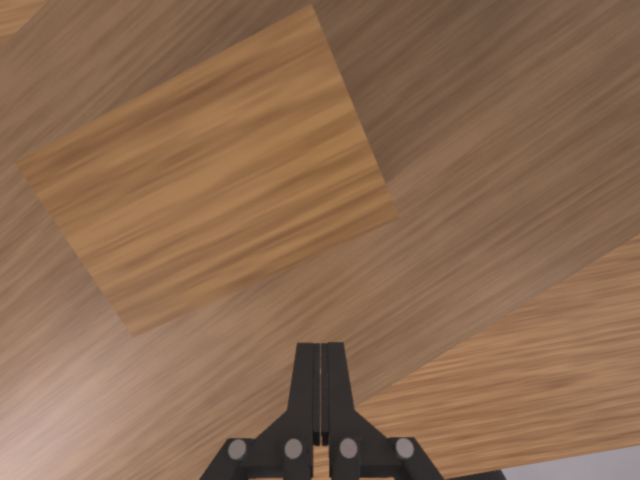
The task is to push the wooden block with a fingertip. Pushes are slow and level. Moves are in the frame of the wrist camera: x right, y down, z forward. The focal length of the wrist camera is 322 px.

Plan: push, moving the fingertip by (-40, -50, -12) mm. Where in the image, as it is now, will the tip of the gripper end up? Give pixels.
(198, 214)

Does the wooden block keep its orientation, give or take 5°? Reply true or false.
false

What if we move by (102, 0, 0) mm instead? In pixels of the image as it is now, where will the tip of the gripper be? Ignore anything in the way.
(600, 352)

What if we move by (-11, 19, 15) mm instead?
(293, 385)

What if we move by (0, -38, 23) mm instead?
(320, 248)

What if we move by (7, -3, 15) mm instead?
(337, 332)

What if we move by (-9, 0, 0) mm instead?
(294, 352)

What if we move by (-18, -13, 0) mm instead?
(270, 316)
